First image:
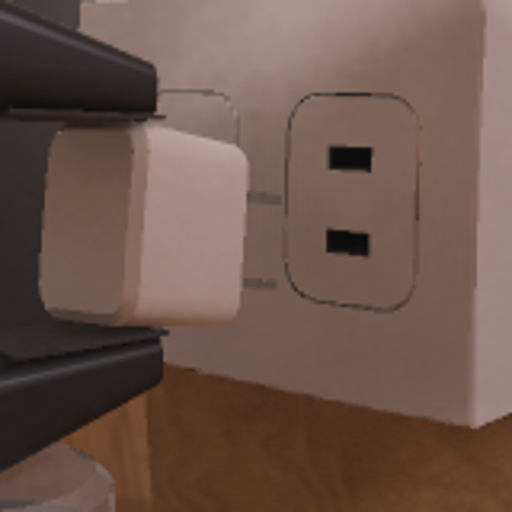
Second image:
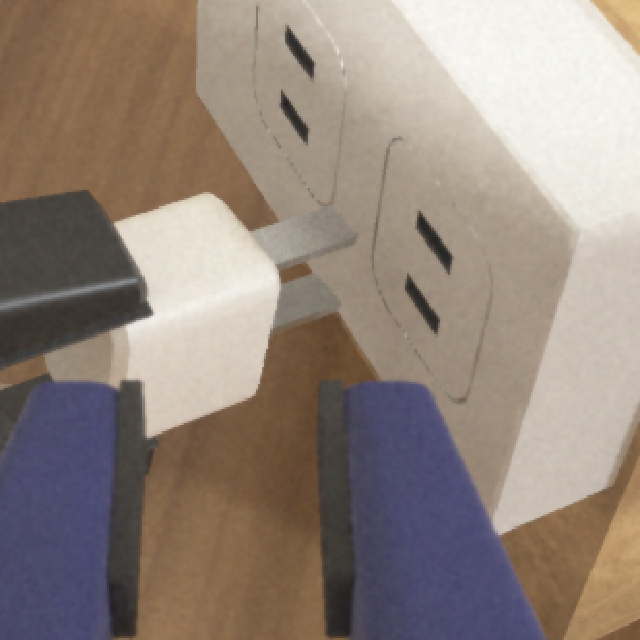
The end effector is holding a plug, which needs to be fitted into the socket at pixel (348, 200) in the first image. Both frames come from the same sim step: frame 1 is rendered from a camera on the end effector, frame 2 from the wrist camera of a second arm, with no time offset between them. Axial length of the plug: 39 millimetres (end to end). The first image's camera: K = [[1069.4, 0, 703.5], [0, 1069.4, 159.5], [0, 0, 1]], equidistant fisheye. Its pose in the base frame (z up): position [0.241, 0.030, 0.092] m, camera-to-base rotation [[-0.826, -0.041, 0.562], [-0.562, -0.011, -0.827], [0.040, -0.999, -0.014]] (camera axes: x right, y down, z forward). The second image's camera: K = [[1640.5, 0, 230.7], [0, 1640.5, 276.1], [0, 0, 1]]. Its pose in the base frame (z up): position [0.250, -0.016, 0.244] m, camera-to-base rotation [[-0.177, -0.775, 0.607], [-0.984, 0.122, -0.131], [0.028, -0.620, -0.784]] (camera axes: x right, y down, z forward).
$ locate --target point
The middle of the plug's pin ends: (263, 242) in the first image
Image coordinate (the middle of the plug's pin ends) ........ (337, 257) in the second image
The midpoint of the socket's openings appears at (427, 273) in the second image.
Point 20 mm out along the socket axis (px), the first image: (259, 205)
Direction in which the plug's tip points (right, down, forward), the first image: [0.23, 0.13, 0.96]
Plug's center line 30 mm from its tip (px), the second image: (140, 328)
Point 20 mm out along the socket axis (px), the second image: (286, 326)
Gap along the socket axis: 6 mm
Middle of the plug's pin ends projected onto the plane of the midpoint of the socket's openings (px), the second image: (377, 242)
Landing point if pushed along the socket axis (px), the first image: (289, 239)
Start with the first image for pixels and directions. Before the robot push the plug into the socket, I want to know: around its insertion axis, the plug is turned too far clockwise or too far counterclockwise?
Too far counterclockwise
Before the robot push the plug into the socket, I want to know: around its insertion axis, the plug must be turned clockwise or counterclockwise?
Clockwise
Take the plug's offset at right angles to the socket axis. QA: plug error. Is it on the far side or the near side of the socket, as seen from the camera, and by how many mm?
Far side, 13 mm
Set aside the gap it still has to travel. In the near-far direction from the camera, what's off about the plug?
It's too far from the camera.
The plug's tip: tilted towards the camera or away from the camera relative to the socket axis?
Away
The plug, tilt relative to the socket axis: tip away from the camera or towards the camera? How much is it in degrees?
Away, 6°
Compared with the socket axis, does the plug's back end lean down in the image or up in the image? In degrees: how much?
Up, 7°
